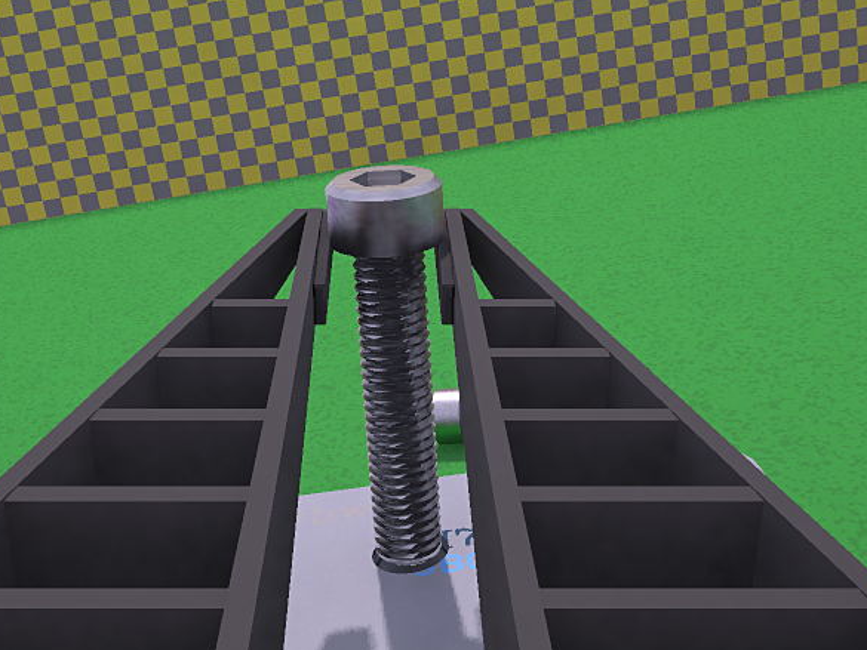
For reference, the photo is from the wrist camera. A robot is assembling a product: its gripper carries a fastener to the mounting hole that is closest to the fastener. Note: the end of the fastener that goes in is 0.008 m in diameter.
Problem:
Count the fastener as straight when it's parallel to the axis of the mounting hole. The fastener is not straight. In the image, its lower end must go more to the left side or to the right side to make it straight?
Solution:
right
